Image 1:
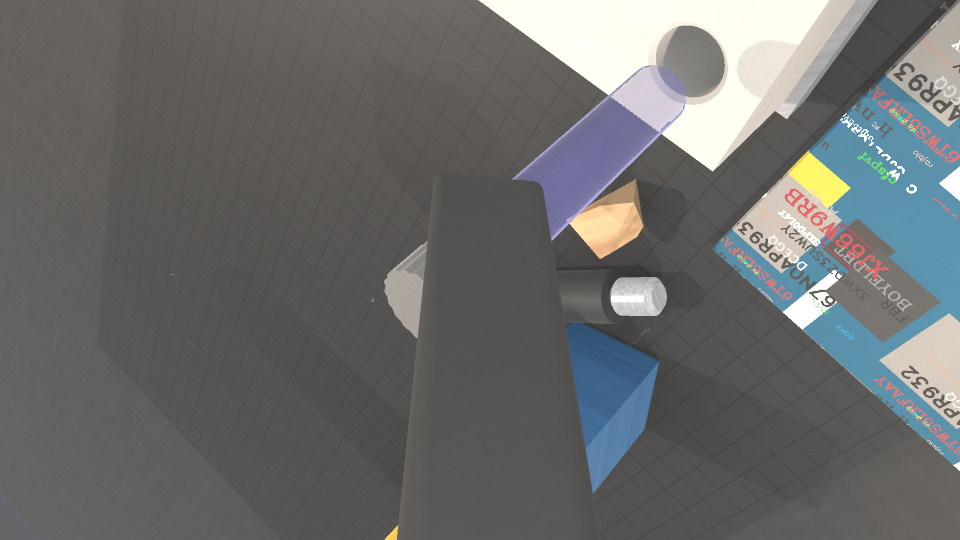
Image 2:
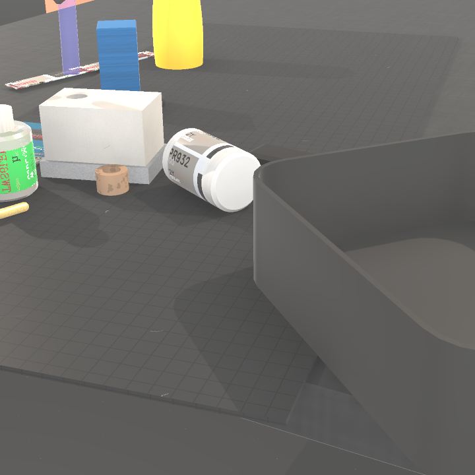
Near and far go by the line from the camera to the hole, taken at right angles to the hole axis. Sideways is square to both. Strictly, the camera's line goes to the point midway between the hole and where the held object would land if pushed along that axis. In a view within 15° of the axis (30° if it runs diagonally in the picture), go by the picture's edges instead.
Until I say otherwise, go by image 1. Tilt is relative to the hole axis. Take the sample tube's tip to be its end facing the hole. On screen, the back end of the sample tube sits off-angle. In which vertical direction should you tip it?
Up
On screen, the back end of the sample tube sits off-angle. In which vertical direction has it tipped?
Down
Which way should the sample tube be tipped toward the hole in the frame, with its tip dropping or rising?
dropping
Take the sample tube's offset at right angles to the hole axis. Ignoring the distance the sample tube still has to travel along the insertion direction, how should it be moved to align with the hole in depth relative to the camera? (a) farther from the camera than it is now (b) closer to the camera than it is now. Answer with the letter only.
a
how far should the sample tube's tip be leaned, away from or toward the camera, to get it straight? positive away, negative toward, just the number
+6°
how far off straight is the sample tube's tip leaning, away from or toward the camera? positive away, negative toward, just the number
-6°
